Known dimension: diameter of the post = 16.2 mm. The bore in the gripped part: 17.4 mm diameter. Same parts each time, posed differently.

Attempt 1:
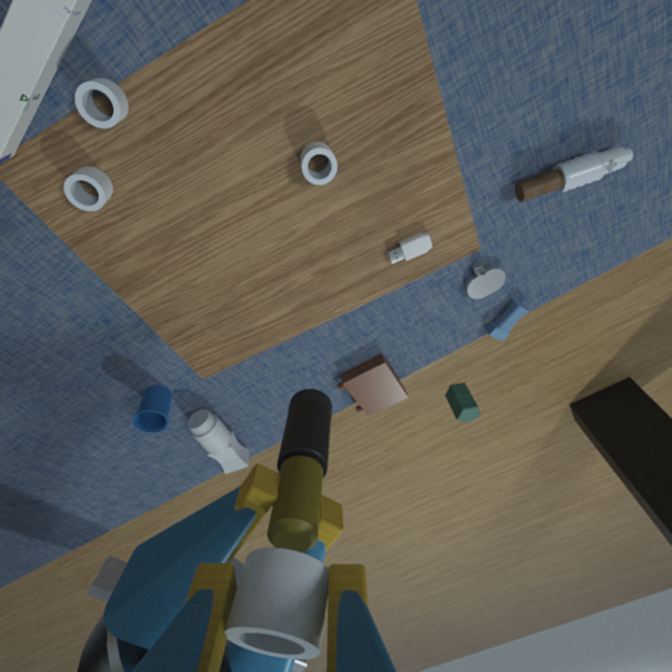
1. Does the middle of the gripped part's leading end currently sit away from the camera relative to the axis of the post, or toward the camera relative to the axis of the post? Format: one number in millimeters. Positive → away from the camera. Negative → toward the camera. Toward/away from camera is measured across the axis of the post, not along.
-2

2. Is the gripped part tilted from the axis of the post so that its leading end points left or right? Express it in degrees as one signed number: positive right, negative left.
4.4

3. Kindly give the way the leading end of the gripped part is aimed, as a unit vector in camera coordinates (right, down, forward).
[0.14, -0.64, 0.76]

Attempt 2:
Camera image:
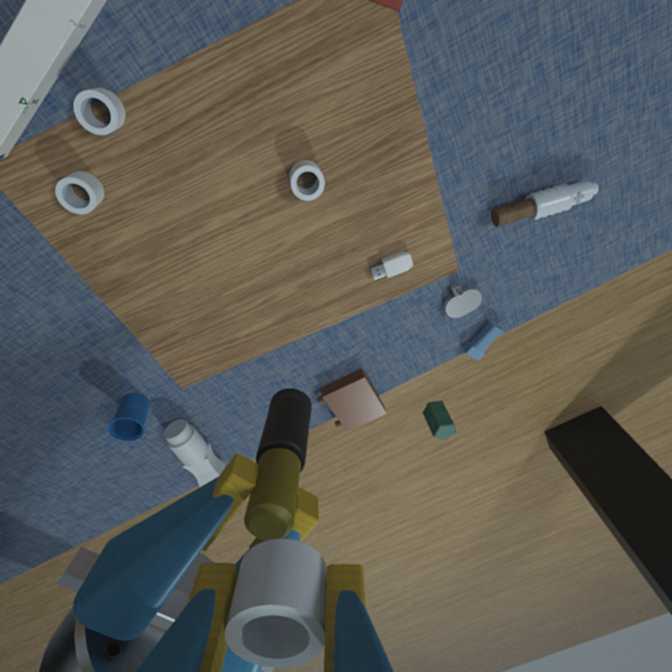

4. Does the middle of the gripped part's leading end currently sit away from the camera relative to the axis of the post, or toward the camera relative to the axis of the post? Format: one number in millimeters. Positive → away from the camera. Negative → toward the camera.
0

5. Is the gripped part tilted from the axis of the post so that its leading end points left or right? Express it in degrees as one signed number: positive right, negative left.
0.0

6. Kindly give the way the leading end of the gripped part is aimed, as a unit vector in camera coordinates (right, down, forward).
[0.00, -0.40, 0.92]

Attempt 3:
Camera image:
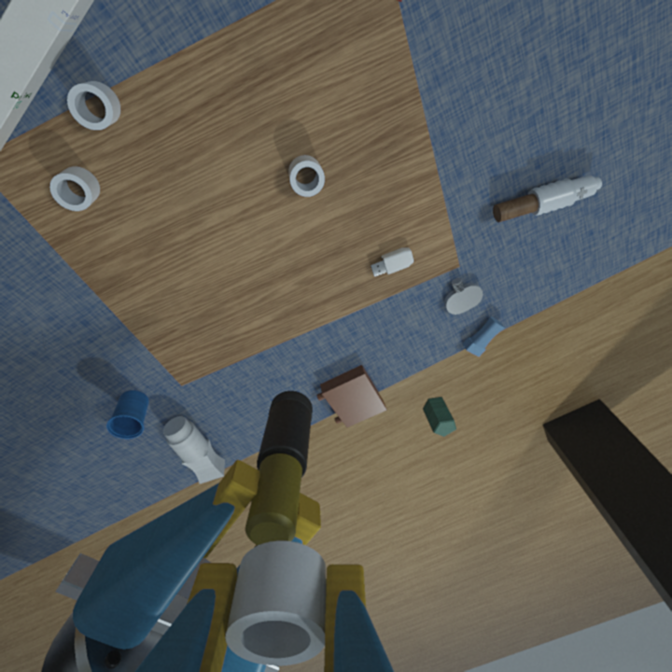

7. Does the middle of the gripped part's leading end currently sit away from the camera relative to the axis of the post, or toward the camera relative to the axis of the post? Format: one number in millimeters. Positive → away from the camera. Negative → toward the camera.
-1

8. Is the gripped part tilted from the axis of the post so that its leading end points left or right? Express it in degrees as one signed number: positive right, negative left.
-1.2

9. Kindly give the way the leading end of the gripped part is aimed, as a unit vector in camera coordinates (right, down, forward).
[-0.01, -0.46, 0.89]

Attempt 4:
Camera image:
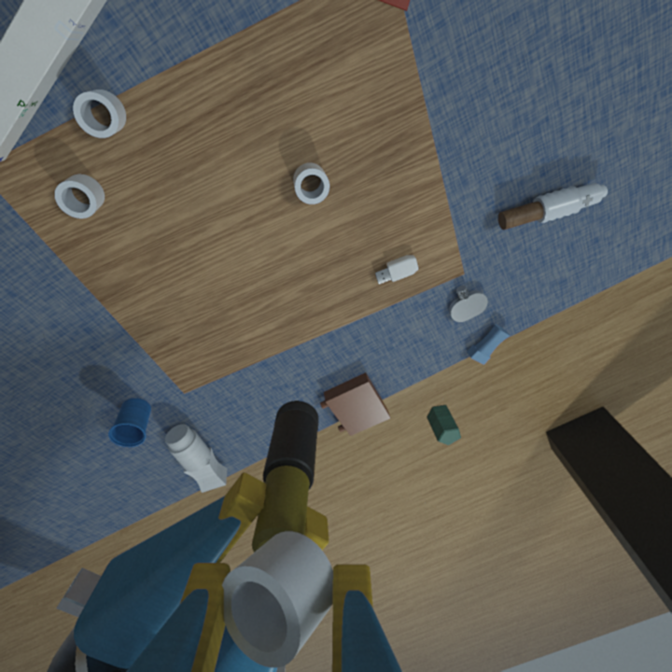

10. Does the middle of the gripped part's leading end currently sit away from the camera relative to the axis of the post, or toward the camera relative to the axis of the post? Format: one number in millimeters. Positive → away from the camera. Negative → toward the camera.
-1

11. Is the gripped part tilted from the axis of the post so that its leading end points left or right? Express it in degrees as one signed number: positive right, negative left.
29.5

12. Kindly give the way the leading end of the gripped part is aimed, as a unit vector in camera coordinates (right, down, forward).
[0.46, -0.05, 0.89]

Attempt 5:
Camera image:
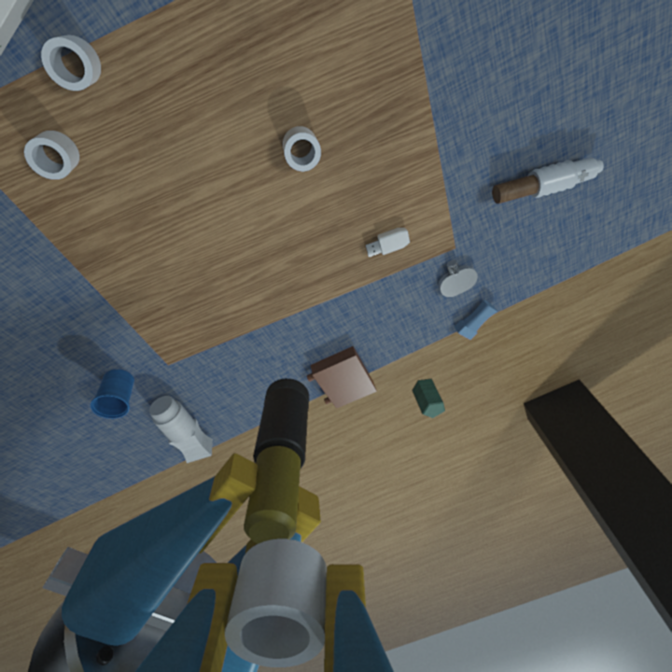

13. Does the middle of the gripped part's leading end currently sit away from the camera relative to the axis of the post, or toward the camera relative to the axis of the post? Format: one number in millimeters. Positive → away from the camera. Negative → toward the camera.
4

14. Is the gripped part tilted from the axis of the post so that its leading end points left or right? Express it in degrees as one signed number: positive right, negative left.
2.2

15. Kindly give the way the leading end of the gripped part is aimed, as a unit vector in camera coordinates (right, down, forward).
[0.00, -0.40, 0.92]

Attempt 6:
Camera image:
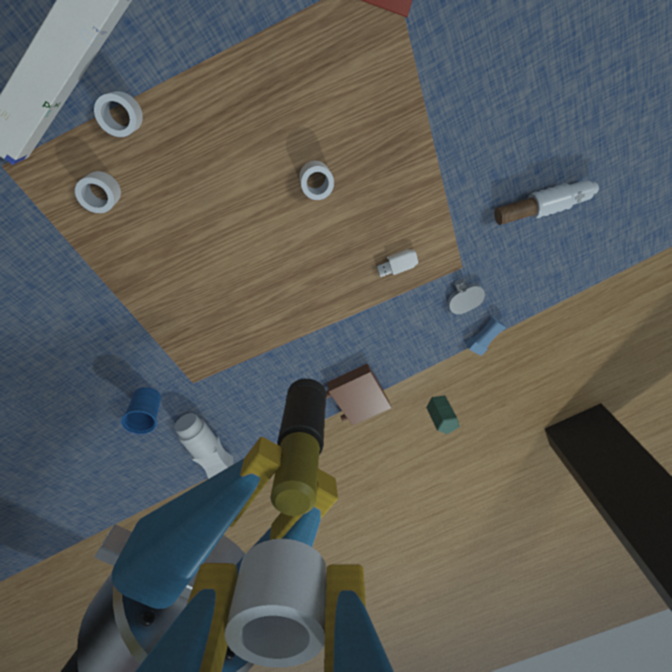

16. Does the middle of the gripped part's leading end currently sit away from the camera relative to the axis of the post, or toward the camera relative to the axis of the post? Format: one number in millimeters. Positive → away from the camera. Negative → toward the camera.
0

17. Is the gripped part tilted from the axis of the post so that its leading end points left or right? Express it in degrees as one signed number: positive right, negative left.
0.0

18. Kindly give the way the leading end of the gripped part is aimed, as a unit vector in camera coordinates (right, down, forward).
[0.00, -0.40, 0.92]
